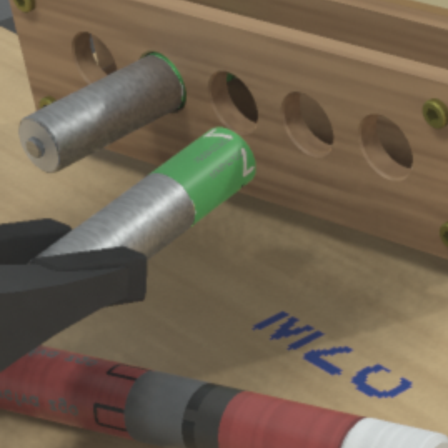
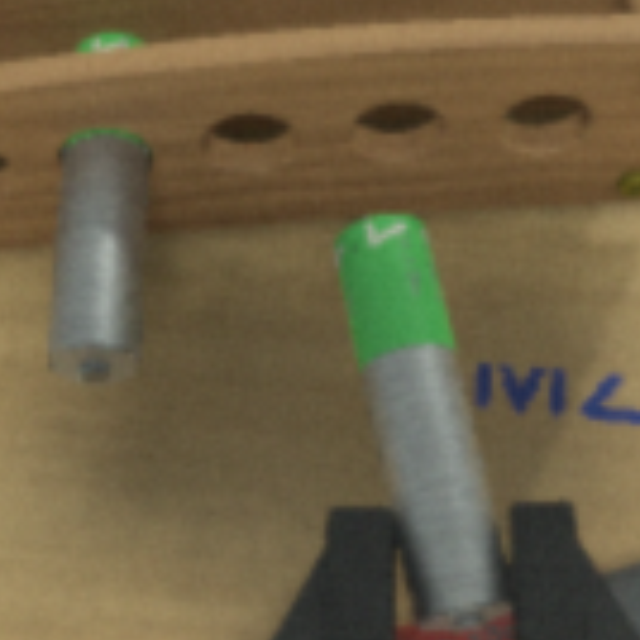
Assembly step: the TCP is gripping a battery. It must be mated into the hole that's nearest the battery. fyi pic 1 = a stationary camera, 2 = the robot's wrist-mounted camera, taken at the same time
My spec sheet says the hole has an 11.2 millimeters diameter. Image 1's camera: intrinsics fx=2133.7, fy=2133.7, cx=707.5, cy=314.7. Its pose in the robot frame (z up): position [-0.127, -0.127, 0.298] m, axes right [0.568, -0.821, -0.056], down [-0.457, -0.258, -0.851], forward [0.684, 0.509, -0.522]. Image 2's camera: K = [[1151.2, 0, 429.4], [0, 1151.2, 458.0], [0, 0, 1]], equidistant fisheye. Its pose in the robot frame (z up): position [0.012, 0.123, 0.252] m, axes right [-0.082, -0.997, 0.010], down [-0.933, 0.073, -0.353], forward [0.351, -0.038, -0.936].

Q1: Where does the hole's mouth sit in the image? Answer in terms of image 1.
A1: (307, 124)
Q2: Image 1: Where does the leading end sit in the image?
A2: (231, 154)
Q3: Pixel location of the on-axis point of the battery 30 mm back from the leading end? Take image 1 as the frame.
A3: (111, 245)
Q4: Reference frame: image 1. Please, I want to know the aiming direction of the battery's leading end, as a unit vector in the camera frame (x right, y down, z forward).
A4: [0.45, -0.52, 0.73]
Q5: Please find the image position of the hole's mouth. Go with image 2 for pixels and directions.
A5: (398, 132)
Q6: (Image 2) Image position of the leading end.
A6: (379, 236)
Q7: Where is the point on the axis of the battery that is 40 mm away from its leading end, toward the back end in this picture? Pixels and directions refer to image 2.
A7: (457, 580)
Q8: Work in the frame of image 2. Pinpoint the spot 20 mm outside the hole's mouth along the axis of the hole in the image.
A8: (410, 277)
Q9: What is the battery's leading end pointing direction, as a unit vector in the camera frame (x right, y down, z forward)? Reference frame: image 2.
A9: [-0.21, -0.93, 0.31]
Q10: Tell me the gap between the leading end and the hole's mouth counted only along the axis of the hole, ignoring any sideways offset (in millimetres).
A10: 14.6 mm
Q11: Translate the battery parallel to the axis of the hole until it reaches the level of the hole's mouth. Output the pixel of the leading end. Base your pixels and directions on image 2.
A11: (371, 133)
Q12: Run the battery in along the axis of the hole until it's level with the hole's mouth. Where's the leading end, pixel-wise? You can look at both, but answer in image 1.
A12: (293, 119)
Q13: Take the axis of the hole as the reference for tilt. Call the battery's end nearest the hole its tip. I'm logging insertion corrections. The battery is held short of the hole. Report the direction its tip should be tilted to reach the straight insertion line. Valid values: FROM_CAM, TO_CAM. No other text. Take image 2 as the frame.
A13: FROM_CAM
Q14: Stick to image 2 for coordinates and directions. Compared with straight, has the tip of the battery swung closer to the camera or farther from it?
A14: closer
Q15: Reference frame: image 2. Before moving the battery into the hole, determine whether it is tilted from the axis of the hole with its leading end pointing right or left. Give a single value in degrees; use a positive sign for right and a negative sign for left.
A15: -8
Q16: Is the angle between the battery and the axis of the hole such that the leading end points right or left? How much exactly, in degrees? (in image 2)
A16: left, 8°
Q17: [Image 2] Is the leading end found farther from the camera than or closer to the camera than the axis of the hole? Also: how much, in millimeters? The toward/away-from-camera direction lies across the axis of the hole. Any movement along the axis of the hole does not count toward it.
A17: closer, 0.3 mm
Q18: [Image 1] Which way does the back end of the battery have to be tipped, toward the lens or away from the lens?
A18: Away from the lens
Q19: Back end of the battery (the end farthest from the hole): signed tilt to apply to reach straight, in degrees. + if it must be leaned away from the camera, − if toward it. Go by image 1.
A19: 5°
